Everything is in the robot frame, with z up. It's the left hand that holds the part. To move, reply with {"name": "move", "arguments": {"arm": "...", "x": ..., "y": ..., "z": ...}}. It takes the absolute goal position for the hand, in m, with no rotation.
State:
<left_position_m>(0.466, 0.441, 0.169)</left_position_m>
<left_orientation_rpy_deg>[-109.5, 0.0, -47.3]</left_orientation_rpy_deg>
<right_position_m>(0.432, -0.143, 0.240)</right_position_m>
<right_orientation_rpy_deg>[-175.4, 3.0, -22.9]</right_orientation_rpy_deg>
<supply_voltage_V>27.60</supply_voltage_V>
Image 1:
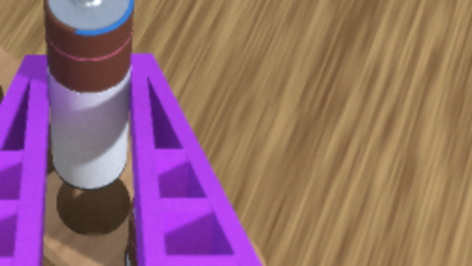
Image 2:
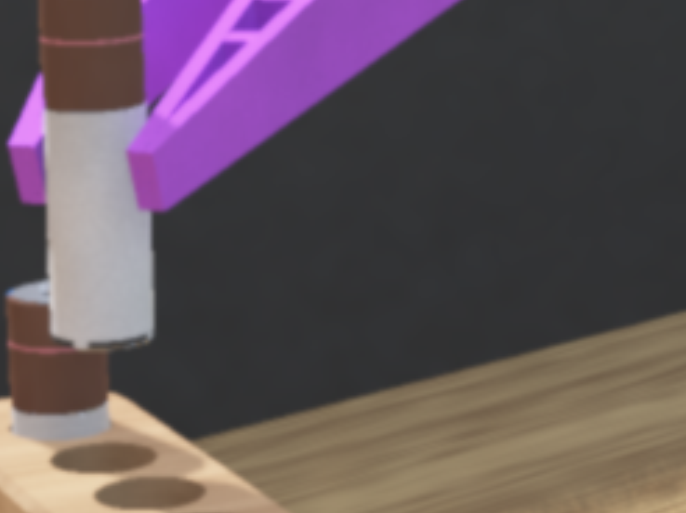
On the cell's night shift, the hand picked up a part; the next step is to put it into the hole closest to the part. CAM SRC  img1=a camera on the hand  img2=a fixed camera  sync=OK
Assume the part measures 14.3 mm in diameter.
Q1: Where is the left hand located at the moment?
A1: (0.466, 0.441, 0.169)
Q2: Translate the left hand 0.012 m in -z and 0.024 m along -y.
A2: {"name": "move", "arguments": {"arm": "left", "x": 0.466, "y": 0.417, "z": 0.157}}
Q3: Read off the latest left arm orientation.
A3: [-109.5, 0.0, -47.3]
